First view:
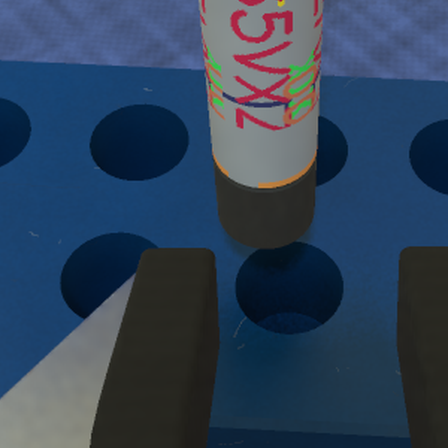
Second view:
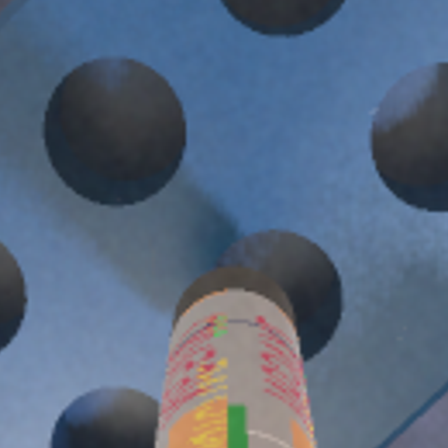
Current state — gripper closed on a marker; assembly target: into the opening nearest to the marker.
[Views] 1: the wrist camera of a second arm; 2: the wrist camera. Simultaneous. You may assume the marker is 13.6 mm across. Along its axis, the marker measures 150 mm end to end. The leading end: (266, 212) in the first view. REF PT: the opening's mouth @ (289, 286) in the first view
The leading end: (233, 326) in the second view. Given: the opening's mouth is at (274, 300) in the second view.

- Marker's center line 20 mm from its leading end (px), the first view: (264, 121)
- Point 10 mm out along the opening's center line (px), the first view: (289, 250)
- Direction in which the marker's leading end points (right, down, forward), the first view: [-0.01, 0.58, 0.82]
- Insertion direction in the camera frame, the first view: [-0.01, 0.58, 0.82]
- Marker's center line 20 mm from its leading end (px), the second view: (234, 367)
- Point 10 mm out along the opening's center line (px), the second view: (276, 317)
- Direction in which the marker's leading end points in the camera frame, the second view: [0.00, -0.38, 0.92]
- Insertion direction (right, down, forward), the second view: [0.00, -0.38, 0.92]
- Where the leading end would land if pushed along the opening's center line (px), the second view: (233, 301)
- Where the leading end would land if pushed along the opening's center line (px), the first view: (267, 266)
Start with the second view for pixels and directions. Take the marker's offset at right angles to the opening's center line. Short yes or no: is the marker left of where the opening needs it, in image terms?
Yes
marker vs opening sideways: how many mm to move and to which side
4.8 mm, right
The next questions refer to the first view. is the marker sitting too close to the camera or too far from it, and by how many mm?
too far from the camera, 3.5 mm
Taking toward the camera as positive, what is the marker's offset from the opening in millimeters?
-3.5 mm
